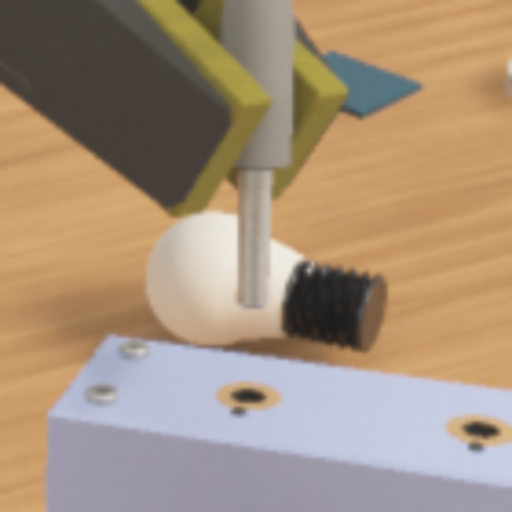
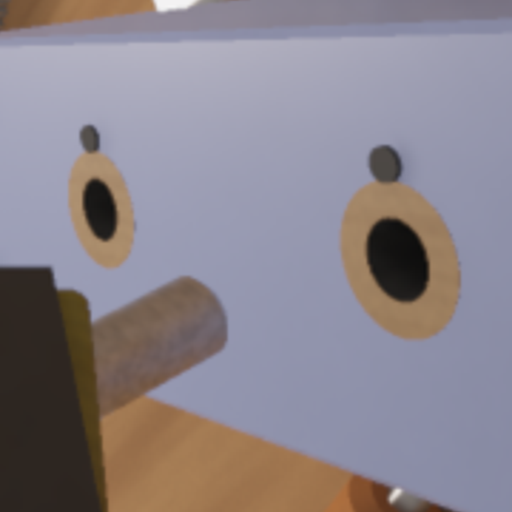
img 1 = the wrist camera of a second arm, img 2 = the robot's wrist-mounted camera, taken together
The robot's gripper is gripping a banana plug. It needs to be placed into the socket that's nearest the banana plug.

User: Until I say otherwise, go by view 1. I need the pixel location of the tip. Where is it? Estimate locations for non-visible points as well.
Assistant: [252, 306]

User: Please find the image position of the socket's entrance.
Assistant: [248, 396]

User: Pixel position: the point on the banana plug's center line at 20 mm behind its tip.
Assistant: [255, 147]

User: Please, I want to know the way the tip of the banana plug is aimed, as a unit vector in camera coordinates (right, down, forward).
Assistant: [0.02, 0.98, 0.21]

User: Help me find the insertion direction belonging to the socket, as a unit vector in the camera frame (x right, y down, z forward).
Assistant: [0.01, 0.92, 0.39]

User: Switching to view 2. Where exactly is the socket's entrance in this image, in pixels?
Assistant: [397, 259]

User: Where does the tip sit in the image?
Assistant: [206, 310]

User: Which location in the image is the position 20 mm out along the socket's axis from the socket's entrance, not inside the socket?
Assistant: [73, 346]

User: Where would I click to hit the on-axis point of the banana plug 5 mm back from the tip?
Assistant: [128, 352]

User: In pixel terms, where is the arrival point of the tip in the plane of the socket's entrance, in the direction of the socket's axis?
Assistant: [397, 258]

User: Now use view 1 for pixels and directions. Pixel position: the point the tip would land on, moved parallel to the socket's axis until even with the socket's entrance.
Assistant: [248, 396]

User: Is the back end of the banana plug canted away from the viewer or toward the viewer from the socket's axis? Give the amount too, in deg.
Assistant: 10° away

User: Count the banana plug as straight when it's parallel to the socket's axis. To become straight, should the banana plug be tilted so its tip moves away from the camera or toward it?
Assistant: It should be tilted so its tip moves away from the camera.

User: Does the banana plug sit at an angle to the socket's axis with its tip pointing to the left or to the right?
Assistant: right

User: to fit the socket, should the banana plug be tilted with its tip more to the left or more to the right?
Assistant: left
